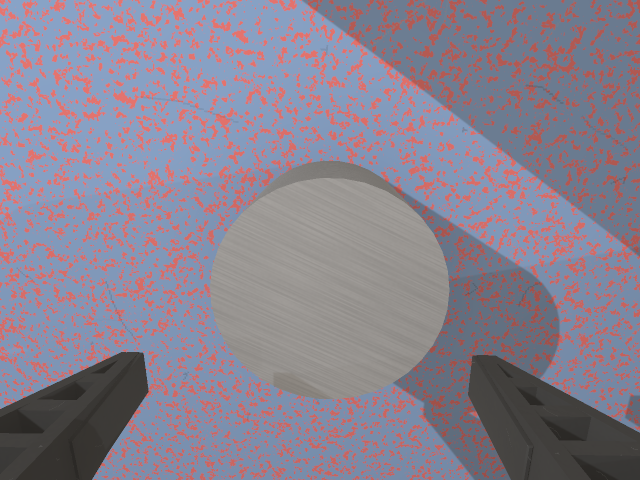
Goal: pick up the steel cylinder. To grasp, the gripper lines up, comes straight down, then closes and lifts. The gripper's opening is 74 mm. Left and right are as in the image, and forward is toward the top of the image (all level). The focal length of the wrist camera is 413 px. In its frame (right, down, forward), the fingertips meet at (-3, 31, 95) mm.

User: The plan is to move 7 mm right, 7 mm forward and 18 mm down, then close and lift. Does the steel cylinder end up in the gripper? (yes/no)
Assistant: no

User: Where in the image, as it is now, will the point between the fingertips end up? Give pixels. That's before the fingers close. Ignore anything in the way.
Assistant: (338, 309)

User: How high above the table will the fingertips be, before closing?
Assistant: 56 mm

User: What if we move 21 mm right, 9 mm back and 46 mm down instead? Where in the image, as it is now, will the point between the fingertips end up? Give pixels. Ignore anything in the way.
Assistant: (374, 318)

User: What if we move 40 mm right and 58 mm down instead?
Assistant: (426, 280)
